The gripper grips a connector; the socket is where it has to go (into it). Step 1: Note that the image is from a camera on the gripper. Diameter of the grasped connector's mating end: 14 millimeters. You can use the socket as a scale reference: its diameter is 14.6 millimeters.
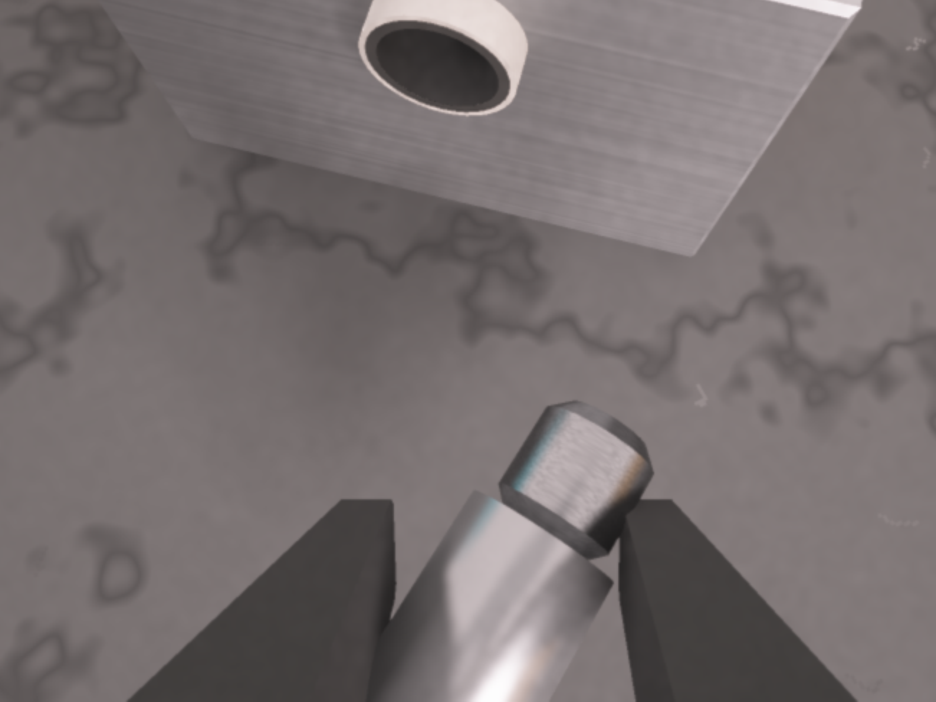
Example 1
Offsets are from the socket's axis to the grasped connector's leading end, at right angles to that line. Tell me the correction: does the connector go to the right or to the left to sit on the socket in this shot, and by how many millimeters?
To the left, 28.9 millimeters
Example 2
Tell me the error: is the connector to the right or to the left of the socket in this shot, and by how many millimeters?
To the right, 28.9 millimeters
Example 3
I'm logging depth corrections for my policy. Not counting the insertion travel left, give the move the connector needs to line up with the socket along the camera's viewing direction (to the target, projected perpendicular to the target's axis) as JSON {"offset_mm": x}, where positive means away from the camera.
{"offset_mm": -8.7}
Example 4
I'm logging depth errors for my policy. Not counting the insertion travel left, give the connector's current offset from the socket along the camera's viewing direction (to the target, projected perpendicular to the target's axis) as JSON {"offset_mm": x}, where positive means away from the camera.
{"offset_mm": 8.7}
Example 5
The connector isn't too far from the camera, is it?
Yes, it is.
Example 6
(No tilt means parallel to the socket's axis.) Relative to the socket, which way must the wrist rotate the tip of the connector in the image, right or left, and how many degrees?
Left, 19 degrees
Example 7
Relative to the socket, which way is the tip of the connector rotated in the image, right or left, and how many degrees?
Right, 19 degrees
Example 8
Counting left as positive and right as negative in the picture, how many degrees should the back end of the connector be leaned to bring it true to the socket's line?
-19°
